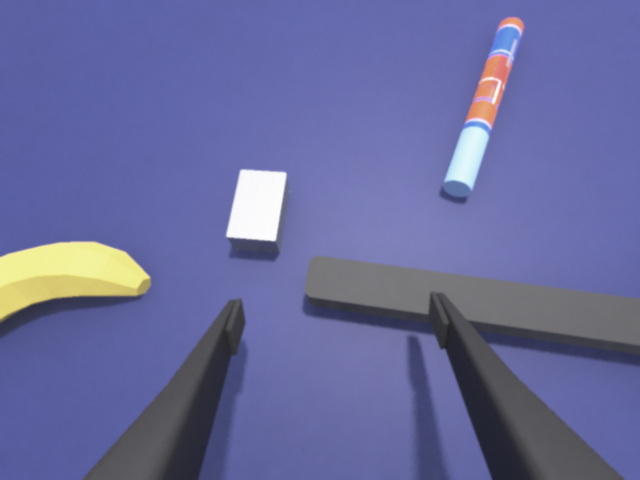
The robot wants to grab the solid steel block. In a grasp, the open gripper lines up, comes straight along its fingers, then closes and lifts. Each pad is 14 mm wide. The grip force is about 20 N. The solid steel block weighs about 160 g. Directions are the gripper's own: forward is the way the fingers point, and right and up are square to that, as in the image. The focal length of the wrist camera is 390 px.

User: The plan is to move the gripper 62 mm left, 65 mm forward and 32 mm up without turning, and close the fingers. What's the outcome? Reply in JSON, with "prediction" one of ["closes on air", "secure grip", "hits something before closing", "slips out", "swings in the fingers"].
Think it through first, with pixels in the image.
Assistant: Open fingertips: [149, 198] and [294, 192]
Their height above the table: 17 mm
Way in: clear.
The fingers overlap it by 10 mm from their tips.
Width at the pads: 26 mm
Once gripped, the pads press on it head-on.
Weight: about 160 g
Center of mass: [260, 211]
The pads can hold that.
Answer: {"prediction": "secure grip"}
